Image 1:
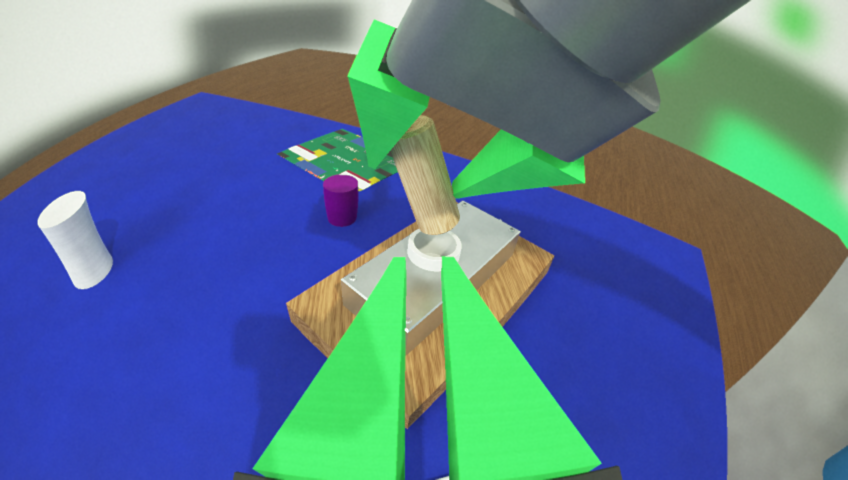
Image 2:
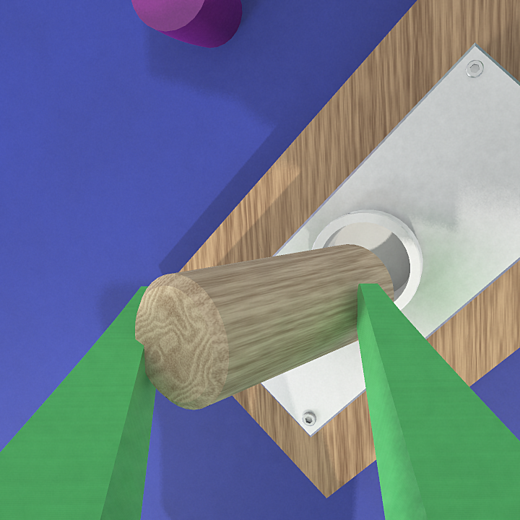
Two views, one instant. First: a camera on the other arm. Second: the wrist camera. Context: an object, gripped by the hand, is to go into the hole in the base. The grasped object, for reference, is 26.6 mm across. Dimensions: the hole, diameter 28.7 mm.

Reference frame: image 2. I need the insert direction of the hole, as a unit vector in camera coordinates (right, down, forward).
[0.33, -0.15, 0.93]

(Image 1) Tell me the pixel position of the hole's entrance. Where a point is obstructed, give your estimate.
(435, 242)

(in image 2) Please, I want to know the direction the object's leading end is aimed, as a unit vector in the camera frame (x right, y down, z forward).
[0.65, -0.11, 0.75]

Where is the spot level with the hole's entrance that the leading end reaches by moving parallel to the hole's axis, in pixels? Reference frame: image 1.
(436, 245)

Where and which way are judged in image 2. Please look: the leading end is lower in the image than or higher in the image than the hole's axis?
Lower

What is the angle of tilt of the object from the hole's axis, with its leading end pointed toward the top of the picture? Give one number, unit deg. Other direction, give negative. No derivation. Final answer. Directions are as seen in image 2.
-1

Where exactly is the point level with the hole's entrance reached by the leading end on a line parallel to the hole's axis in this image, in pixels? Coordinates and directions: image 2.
(364, 278)

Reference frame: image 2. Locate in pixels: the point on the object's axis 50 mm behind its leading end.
(233, 325)

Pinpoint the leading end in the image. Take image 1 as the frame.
(439, 222)

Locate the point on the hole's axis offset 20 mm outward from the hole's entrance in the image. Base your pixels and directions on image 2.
(352, 279)

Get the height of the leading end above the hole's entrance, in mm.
18.8 mm

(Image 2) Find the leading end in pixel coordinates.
(354, 290)

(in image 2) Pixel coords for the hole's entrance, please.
(363, 267)

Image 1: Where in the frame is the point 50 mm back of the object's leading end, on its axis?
(417, 152)

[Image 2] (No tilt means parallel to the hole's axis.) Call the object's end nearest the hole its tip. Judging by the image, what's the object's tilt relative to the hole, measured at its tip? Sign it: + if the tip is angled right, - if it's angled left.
21°

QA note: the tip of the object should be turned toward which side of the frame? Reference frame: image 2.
Left

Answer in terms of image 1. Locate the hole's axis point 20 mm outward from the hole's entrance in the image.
(439, 218)

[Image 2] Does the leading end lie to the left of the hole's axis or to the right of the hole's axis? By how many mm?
Right, 0.3 mm

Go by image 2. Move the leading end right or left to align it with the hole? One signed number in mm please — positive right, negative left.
-0.3

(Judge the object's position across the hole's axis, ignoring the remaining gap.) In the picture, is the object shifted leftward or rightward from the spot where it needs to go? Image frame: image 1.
It's shifted rightward.

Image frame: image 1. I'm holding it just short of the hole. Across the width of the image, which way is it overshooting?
To the right.
